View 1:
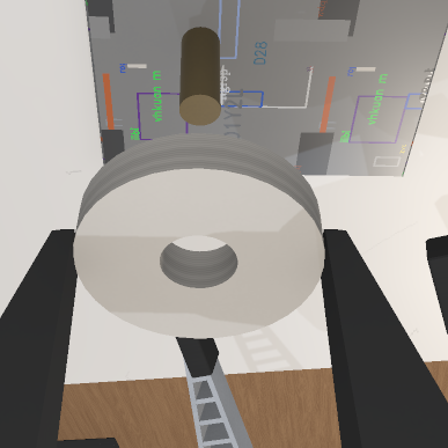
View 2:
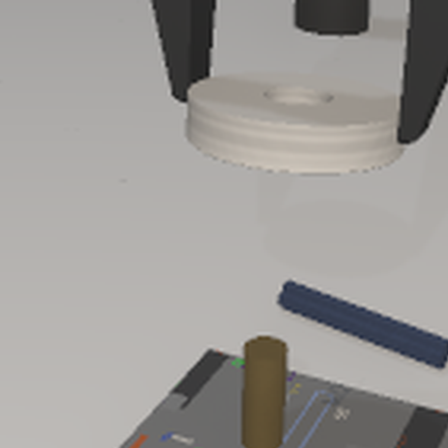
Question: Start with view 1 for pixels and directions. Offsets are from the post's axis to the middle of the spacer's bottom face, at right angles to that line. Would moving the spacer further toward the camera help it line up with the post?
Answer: No
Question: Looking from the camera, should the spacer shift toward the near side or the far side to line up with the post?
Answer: Far side
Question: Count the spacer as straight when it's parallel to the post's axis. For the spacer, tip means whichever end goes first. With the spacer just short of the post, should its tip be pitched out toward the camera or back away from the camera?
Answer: Out toward the camera
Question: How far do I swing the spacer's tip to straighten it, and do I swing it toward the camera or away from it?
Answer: 5°, toward the camera
